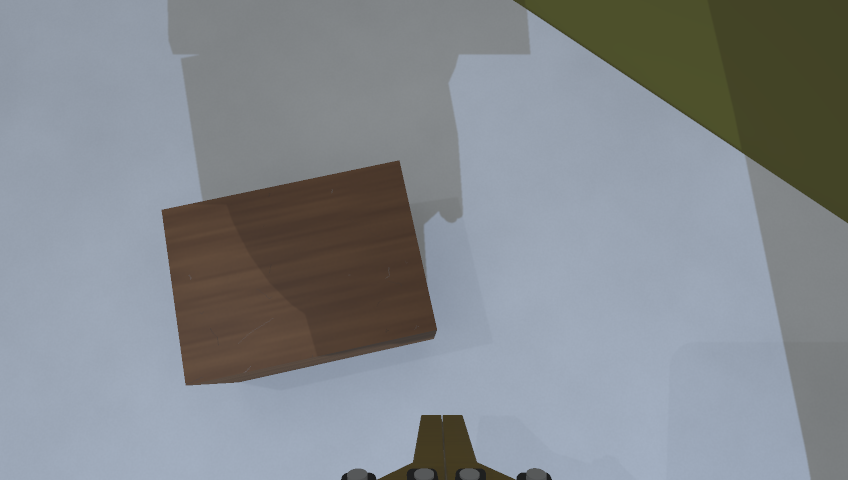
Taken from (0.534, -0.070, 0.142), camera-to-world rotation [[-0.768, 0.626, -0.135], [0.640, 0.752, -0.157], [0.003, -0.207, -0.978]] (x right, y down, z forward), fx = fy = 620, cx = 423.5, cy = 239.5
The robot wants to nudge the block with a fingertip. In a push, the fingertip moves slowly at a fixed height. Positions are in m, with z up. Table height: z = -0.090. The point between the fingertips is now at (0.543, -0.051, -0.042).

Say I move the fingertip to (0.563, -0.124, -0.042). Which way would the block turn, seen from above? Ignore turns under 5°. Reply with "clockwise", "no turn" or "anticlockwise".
clockwise

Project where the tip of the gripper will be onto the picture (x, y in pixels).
(229, 292)

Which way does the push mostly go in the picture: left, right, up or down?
left
